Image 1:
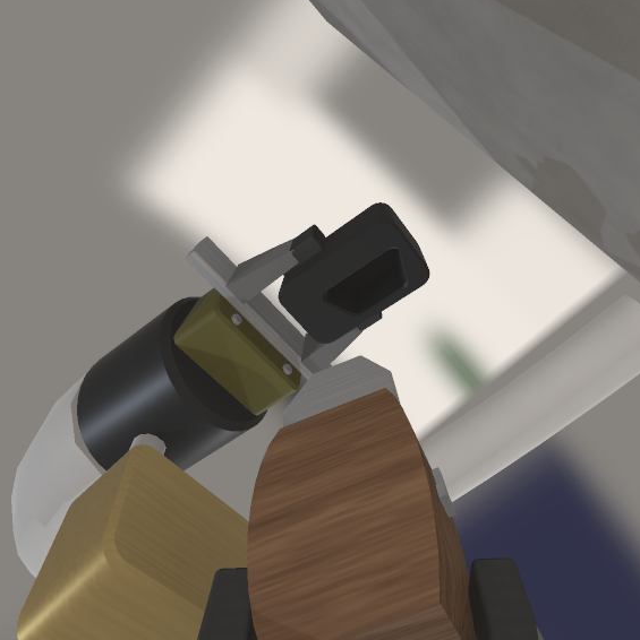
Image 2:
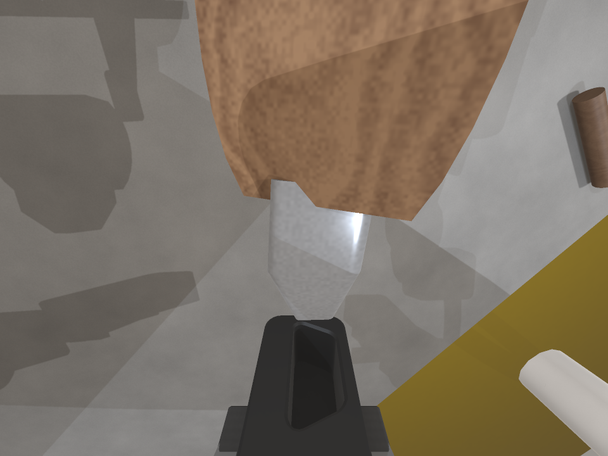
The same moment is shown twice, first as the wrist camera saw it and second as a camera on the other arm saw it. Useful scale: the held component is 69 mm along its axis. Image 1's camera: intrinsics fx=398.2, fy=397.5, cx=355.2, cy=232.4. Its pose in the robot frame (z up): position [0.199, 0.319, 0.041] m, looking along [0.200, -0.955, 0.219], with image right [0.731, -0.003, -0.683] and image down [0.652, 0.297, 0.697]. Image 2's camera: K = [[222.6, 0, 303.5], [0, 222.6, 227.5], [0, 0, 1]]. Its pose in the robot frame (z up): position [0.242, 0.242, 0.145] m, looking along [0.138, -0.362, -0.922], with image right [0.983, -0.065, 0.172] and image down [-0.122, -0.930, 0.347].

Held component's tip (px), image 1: (340,372)
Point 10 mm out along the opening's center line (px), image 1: (371,298)
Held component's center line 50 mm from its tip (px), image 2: (358,22)
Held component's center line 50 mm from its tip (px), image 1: (360,540)
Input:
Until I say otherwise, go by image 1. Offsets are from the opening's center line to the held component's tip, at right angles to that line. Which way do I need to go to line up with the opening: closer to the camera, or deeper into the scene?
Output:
Closer to the camera.
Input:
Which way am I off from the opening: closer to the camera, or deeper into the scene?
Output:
Deeper into the scene.
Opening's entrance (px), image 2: (315,364)
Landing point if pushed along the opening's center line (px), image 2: (317,410)
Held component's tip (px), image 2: (321,297)
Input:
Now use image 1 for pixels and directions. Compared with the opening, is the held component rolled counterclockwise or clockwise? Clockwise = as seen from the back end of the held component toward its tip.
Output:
Clockwise
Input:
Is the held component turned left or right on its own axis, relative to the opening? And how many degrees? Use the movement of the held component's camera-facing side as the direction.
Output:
Right, 15 degrees
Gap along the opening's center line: 42 mm
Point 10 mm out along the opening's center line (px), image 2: (316,343)
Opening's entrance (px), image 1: (370,286)
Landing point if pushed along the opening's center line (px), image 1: (342,304)
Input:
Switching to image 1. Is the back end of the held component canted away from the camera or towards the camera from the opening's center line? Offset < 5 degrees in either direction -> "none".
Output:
none
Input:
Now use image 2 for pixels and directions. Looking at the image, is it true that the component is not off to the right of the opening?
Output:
No
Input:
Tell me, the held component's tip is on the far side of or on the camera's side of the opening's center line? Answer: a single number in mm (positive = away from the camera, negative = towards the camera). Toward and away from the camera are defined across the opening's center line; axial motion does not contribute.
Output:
-14
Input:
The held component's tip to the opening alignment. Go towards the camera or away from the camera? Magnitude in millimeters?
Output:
Away, 14 mm
